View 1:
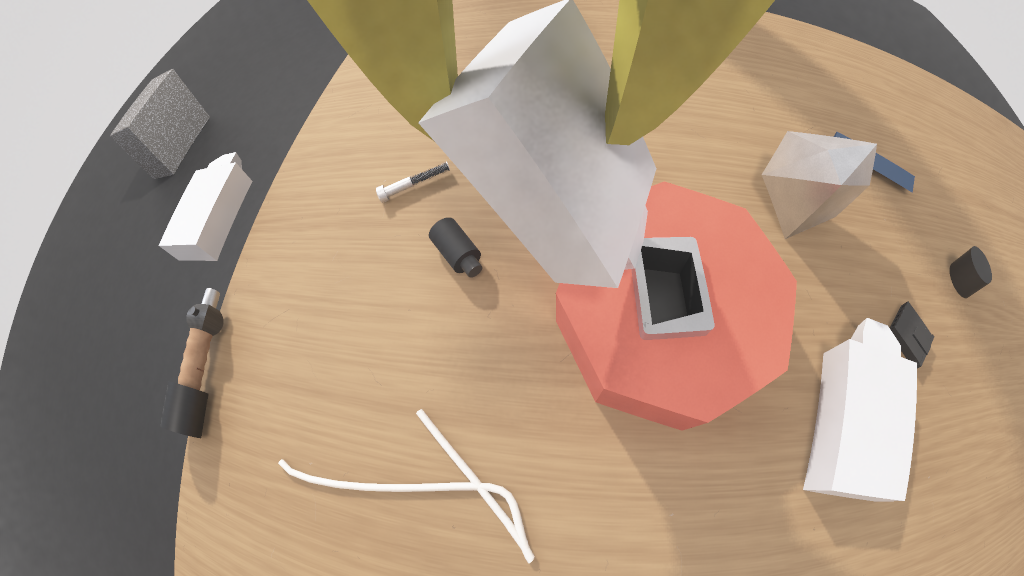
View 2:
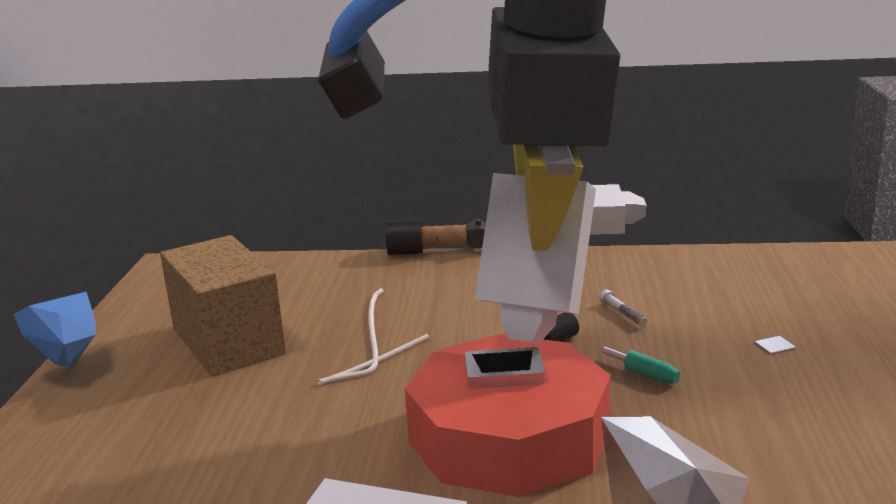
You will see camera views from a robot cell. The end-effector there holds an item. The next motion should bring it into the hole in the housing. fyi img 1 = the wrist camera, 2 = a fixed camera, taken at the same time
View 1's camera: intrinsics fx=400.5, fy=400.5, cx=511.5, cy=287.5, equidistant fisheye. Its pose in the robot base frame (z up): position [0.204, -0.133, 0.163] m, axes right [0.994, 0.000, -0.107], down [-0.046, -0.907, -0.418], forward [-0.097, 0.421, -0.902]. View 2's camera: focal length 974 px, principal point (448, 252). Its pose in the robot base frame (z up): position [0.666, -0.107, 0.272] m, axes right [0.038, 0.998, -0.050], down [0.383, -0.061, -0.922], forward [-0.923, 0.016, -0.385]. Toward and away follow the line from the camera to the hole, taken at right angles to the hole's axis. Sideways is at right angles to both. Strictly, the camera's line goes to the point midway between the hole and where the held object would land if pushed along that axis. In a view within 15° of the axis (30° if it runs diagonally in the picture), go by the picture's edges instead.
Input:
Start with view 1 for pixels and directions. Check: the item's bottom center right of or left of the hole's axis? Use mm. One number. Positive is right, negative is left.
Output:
-19.0

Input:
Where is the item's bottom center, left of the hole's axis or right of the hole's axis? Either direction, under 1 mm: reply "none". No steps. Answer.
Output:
left

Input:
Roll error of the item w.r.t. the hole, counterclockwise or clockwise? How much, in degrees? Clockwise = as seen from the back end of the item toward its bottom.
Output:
24 degrees clockwise

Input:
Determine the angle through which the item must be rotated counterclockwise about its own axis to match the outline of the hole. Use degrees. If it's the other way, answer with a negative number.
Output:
24

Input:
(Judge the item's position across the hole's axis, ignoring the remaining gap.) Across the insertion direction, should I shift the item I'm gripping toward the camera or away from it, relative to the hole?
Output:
I should shift it toward the camera.

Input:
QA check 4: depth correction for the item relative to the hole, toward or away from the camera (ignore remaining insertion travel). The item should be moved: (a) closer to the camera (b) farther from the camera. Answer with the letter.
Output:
a

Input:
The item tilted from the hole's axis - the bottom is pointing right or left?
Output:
right

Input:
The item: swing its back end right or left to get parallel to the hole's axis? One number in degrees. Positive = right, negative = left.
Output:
29

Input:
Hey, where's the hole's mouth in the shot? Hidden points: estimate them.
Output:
(672, 282)

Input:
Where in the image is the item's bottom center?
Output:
(627, 253)

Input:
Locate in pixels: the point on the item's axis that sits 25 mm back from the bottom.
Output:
(600, 206)

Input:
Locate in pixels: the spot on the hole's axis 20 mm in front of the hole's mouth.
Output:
(688, 254)

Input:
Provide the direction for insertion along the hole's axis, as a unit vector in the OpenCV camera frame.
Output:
[0.11, 0.42, 0.90]

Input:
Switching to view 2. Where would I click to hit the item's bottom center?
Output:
(522, 340)

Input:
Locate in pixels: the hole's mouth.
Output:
(504, 361)

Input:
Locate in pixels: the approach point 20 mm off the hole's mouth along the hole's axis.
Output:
(502, 325)

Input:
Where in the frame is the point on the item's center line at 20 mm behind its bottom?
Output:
(527, 301)

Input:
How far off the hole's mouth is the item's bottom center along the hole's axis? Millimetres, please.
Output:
2.5 mm

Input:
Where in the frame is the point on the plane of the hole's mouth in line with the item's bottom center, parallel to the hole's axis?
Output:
(522, 345)

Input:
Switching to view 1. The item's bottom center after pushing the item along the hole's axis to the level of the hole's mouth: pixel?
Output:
(626, 257)

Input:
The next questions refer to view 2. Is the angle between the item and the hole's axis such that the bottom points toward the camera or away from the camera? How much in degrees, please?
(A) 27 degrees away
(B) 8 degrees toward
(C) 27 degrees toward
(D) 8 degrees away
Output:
C

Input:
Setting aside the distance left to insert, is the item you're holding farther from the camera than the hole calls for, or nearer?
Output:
Farther
